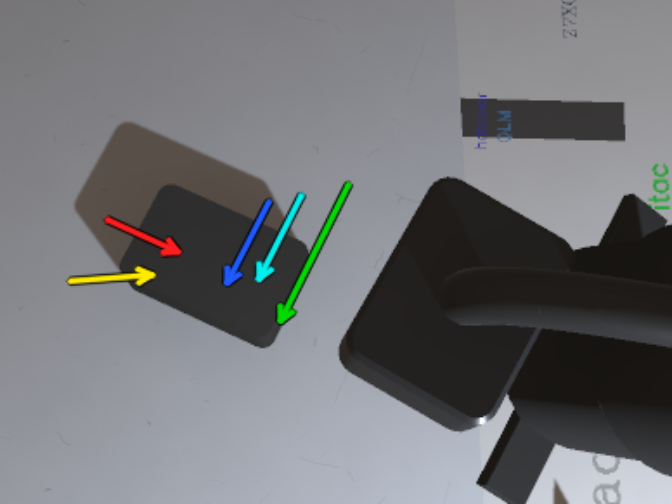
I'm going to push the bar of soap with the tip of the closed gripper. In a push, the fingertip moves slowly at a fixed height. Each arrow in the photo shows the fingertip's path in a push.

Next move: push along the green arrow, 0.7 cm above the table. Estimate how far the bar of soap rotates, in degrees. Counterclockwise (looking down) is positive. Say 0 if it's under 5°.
-38
